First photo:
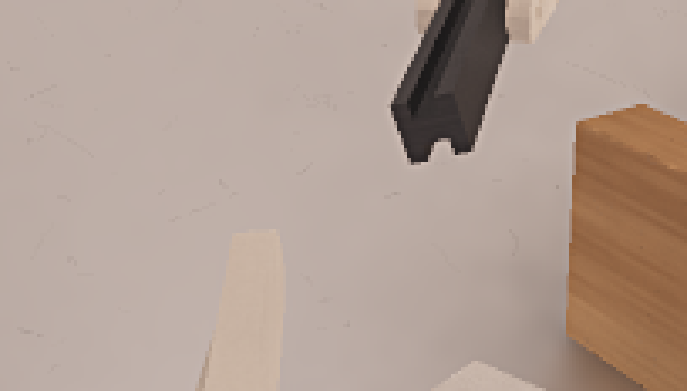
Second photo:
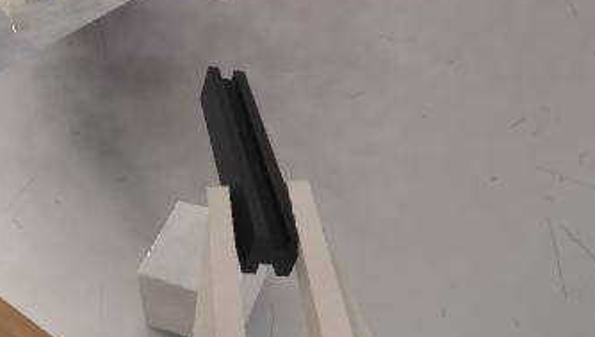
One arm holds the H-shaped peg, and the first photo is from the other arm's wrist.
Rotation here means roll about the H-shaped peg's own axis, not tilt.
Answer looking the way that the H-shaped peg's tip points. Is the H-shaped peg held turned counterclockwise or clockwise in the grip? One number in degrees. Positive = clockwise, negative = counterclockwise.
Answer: +17.2
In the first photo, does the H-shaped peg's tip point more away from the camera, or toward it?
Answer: toward
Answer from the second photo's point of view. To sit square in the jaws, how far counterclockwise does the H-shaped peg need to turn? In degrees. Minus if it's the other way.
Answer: +17.2
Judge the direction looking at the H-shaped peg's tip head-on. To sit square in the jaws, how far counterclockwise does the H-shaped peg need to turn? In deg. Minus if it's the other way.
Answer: -17.2
